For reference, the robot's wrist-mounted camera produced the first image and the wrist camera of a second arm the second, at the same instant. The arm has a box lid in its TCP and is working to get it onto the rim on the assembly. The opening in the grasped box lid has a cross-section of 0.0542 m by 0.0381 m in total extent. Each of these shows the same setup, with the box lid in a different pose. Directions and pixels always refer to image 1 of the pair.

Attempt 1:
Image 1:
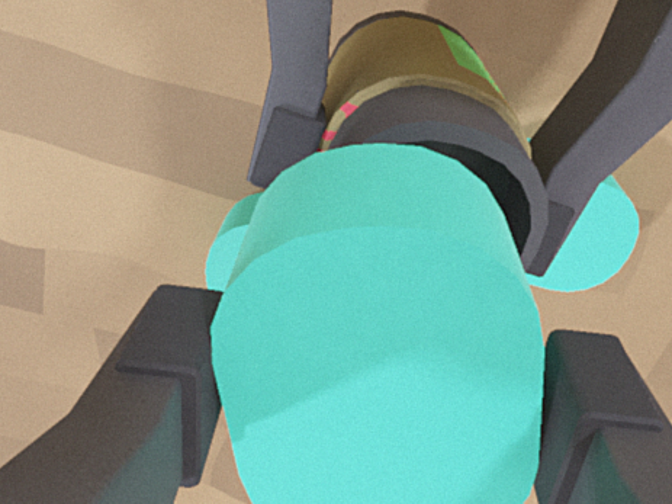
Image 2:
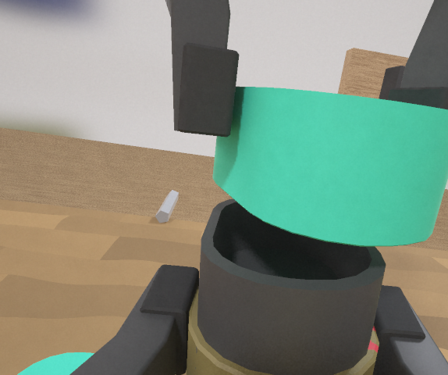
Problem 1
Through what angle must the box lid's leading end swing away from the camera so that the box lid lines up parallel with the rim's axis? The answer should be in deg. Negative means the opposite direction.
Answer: -1
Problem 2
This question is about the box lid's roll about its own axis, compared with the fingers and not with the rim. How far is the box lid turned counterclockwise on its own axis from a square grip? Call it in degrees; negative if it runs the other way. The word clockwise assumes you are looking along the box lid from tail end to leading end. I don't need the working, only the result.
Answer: +11
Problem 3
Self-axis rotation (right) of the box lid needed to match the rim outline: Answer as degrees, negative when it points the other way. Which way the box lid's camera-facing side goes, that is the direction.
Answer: +24
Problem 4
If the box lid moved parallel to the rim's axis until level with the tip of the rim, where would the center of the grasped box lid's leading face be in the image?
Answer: (378, 278)

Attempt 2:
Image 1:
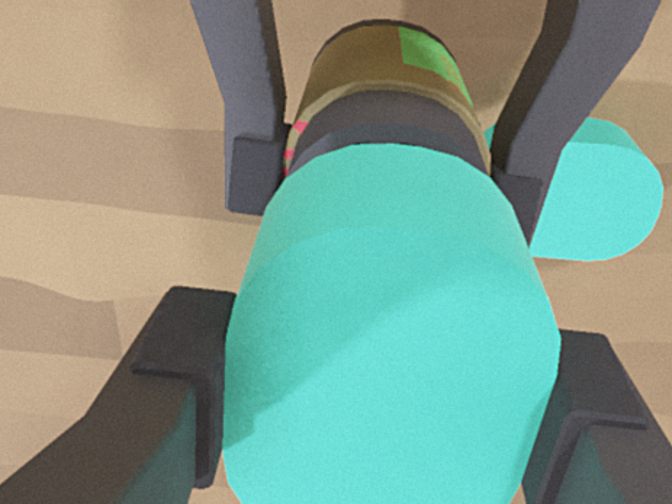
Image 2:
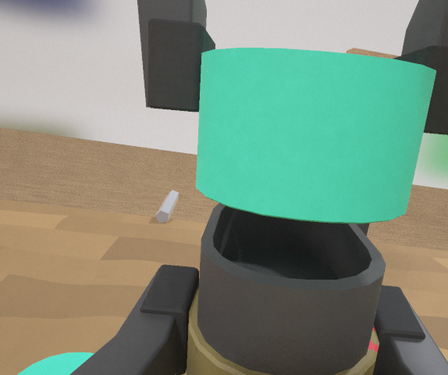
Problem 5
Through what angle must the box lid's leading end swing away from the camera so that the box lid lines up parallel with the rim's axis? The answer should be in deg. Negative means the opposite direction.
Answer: 0
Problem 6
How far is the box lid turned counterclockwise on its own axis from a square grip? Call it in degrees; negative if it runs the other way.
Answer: 0
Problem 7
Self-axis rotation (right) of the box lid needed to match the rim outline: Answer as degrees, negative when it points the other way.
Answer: 0
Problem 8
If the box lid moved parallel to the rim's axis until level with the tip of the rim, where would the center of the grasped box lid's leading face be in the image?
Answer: (380, 262)

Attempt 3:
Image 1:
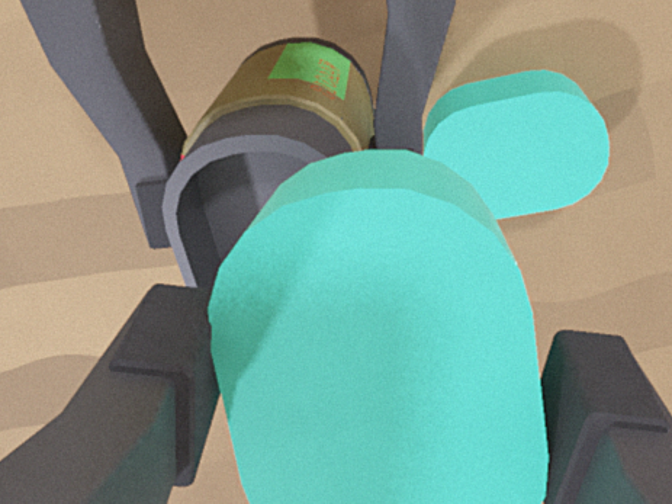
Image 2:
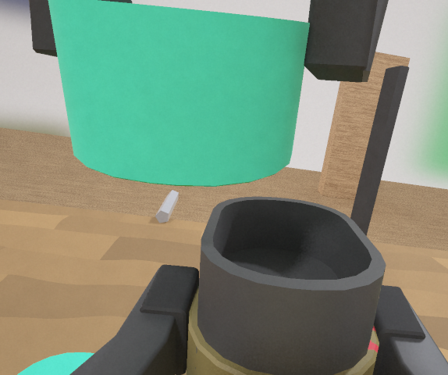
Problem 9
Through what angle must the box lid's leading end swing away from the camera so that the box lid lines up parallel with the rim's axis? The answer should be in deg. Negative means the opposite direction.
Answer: -11
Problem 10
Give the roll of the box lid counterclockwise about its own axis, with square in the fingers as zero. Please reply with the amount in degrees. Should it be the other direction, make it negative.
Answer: +16
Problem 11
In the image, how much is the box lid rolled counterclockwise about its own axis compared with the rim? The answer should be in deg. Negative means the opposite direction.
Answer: 0
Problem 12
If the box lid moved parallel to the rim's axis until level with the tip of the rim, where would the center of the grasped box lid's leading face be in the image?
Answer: (383, 251)

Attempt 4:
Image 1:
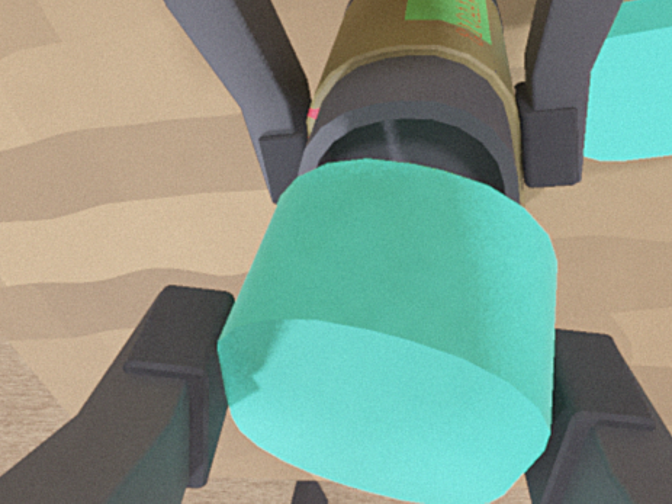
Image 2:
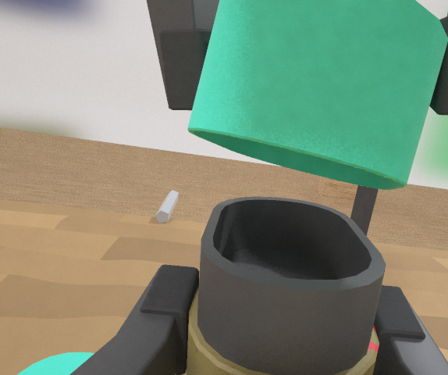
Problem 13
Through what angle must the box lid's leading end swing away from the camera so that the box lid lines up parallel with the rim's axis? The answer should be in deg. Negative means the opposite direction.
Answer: +13
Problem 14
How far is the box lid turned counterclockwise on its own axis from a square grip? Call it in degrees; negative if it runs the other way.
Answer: +2
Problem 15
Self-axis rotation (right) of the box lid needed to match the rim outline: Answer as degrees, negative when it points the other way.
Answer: -18
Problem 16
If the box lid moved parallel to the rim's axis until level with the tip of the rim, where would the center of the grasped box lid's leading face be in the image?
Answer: (408, 220)

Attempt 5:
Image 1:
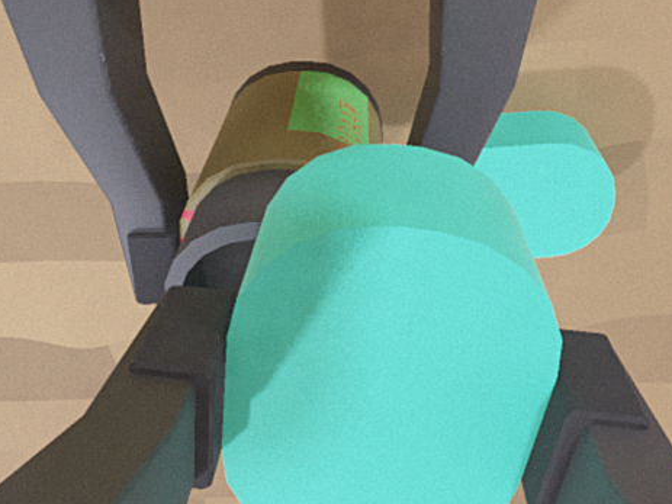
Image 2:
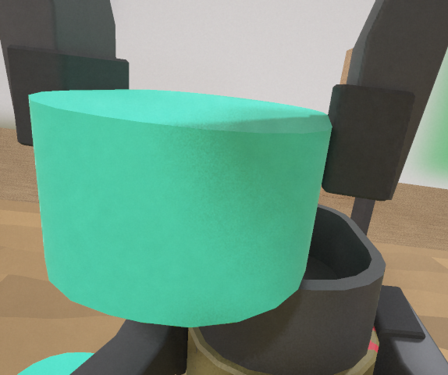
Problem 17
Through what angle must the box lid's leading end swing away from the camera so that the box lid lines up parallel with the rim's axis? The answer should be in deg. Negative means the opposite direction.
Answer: -4
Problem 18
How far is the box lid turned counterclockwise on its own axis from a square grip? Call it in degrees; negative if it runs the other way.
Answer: -1
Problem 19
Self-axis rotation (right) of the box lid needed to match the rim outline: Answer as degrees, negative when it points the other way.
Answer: -10
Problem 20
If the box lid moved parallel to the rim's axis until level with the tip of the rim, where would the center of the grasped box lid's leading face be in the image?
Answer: (379, 287)
